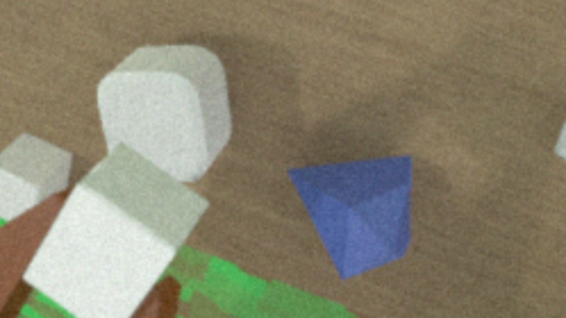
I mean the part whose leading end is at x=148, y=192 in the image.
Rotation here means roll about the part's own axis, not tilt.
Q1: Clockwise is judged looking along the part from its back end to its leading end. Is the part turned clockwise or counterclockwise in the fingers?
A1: Clockwise

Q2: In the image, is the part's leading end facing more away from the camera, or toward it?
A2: Toward
